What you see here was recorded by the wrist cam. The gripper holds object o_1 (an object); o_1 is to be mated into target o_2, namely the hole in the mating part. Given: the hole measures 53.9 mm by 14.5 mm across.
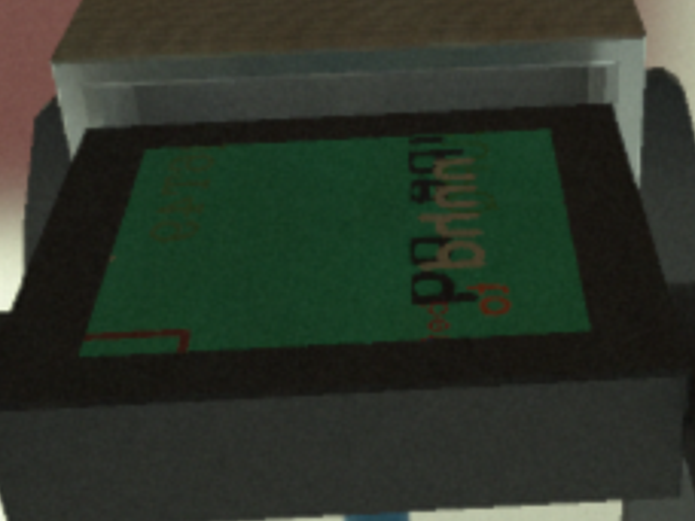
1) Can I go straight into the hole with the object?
Yes. It's lined up and straight, so push it straight in.

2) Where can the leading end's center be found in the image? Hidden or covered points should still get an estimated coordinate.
[354, 169]

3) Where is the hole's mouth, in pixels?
[356, 140]

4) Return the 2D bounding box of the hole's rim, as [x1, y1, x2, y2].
[94, 70, 608, 206]

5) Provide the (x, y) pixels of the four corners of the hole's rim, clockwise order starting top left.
[94, 93], [608, 70], [604, 184], [117, 206]

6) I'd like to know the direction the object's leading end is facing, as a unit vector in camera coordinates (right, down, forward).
[-0.04, -0.49, 0.87]

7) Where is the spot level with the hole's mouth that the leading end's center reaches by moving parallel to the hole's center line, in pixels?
[356, 140]

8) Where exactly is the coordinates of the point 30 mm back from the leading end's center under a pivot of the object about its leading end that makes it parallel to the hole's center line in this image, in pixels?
[341, 372]
